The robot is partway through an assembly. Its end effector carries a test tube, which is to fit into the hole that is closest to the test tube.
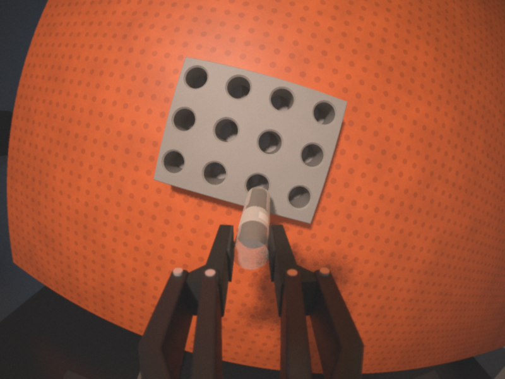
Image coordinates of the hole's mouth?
[257, 186]

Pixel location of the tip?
[258, 197]

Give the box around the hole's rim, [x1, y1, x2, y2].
[246, 174, 269, 197]

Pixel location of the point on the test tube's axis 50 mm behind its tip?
[255, 219]

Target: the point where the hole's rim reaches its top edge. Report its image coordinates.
[257, 174]

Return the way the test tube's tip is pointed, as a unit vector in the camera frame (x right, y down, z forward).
[0.08, -0.29, 0.95]

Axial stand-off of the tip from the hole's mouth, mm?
Can't tell exactly from nearly end-on: about 14 to 42 mm. A side view would settle it.

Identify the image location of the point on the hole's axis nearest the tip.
[258, 191]

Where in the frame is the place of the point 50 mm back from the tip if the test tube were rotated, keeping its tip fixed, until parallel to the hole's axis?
[259, 211]

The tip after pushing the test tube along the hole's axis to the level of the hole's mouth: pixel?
[258, 191]

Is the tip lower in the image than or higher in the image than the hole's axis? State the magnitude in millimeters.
lower, 6.0 mm

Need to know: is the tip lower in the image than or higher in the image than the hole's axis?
lower

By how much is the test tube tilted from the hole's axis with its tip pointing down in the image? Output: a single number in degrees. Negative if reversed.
-7
